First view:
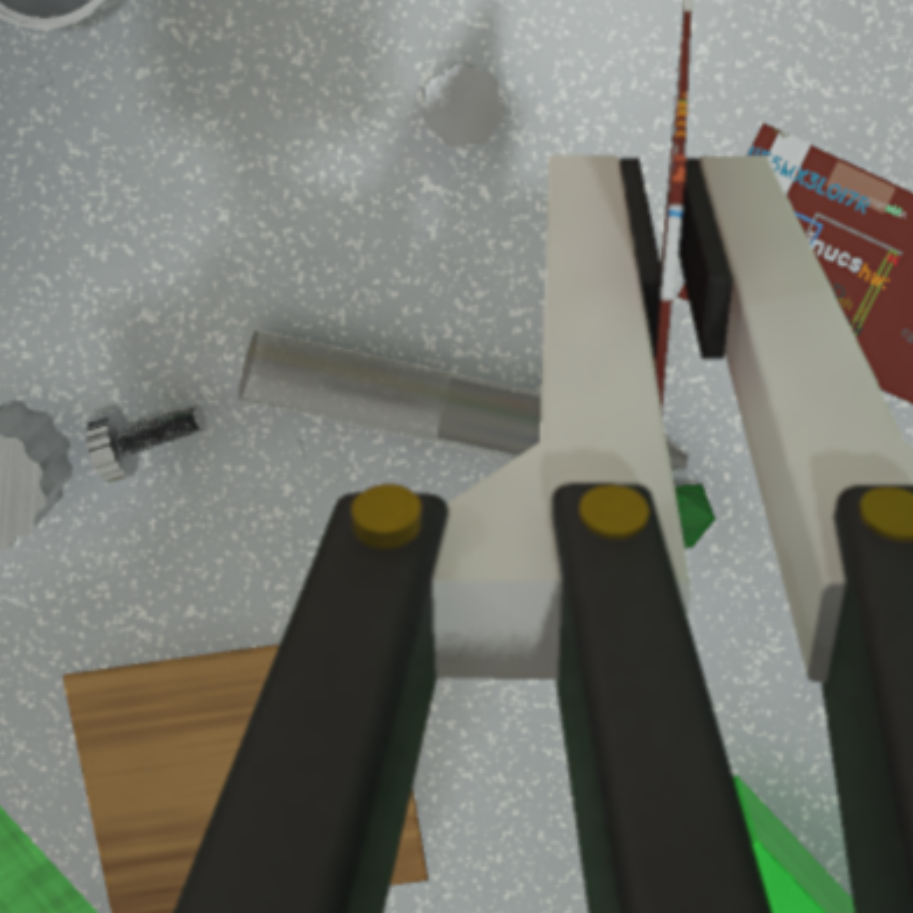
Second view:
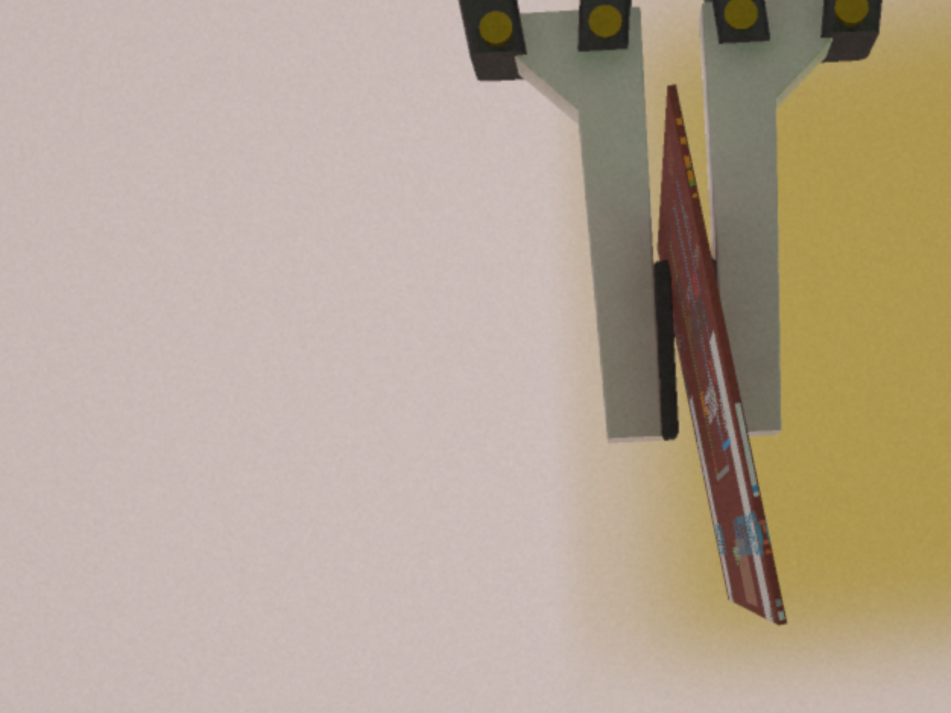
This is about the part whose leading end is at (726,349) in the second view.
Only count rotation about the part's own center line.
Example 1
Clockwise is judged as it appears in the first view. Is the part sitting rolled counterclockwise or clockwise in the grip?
clockwise
